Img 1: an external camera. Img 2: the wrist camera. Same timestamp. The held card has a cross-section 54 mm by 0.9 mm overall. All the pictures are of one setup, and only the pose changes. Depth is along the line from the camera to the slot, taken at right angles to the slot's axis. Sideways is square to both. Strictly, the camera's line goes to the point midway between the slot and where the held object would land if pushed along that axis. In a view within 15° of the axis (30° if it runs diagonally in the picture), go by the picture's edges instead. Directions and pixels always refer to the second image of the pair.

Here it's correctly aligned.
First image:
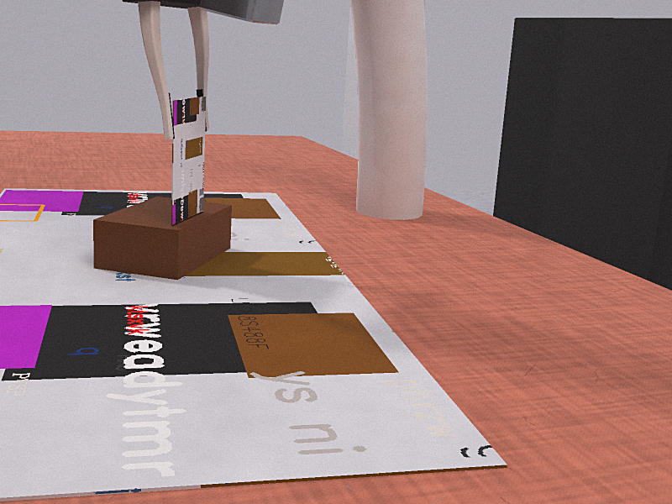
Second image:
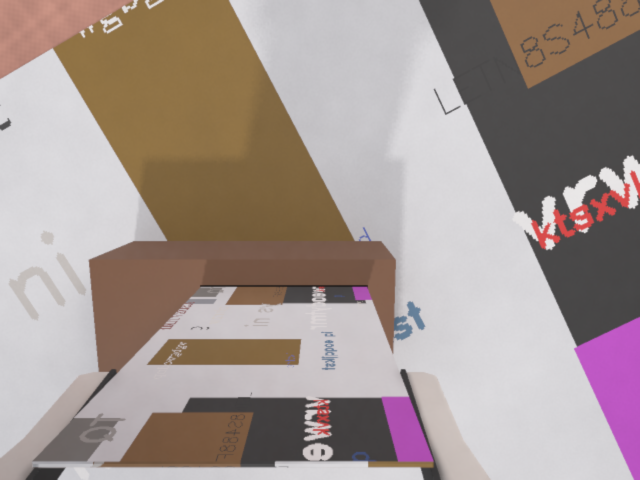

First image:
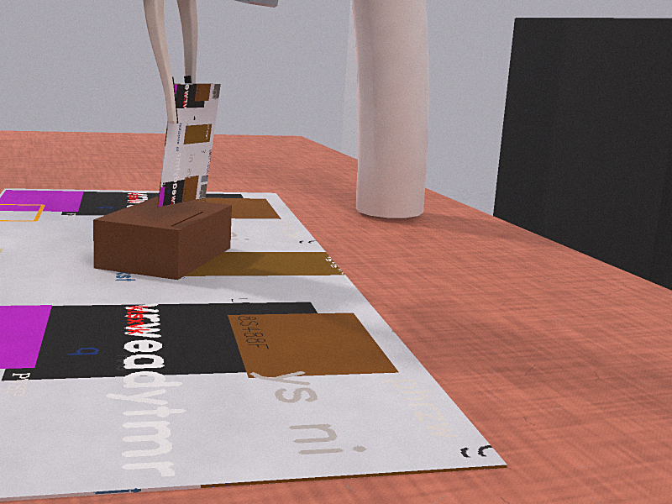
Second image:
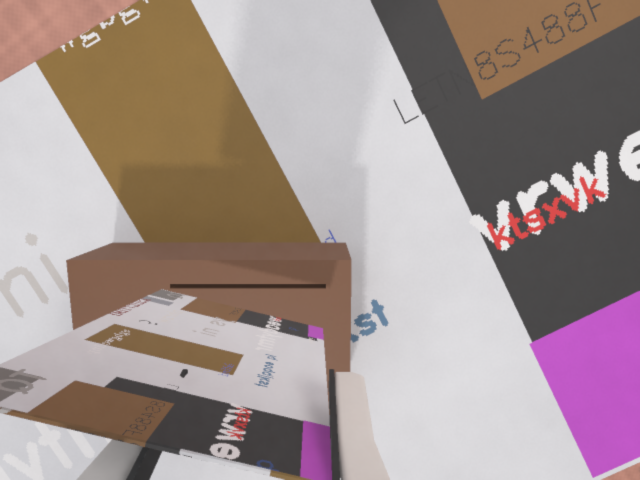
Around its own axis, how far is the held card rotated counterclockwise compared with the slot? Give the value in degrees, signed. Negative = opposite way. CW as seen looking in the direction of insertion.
-14

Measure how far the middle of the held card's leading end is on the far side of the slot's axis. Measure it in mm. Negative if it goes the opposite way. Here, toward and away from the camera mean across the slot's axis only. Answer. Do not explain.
4.2

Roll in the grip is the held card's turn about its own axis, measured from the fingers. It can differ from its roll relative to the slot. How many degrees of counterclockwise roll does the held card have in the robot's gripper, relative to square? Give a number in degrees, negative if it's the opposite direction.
-14
